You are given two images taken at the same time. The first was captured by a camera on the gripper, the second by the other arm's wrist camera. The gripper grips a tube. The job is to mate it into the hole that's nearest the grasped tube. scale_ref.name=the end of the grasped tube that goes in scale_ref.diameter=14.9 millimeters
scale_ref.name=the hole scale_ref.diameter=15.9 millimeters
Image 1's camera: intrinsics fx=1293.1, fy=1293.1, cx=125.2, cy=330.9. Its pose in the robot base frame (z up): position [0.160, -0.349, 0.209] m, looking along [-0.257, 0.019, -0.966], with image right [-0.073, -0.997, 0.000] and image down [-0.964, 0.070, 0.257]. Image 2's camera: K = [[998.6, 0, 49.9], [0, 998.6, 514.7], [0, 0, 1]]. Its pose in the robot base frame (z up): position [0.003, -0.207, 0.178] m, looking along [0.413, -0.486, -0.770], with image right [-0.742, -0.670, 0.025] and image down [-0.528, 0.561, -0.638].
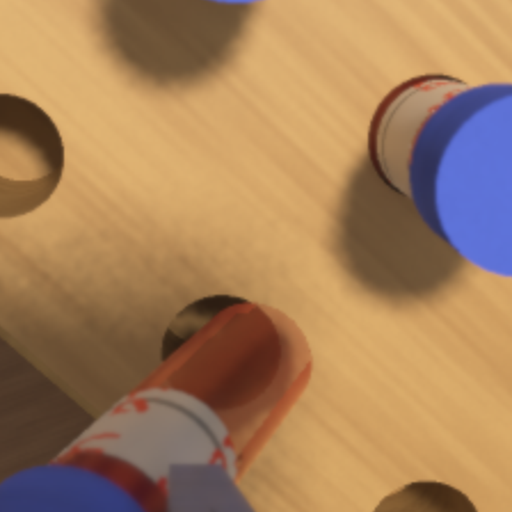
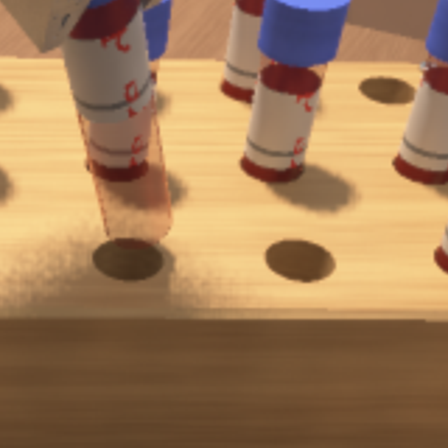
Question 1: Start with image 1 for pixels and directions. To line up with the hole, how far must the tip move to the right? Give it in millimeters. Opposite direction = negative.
-4.2

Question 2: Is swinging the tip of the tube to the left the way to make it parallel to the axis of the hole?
Yes

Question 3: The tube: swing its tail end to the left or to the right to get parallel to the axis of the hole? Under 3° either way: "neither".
Right

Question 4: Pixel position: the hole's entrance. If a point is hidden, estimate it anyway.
[221, 353]

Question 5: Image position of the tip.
[256, 357]

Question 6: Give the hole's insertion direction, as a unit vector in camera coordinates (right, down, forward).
[0.00, -0.26, 0.97]

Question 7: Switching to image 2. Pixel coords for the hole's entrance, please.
[128, 259]

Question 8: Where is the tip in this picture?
[139, 225]

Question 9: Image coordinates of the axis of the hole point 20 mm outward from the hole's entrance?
[136, 178]

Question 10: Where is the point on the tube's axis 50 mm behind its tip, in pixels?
[101, 35]

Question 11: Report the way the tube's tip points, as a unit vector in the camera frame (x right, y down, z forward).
[0.21, 0.41, 0.89]

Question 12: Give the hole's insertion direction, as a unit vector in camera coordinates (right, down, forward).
[-0.02, 0.64, 0.77]

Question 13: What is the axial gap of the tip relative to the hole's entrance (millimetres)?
6.3 mm

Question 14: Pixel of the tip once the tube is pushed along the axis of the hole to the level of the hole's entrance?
[136, 249]

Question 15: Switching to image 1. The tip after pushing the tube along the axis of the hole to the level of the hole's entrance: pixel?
[251, 344]
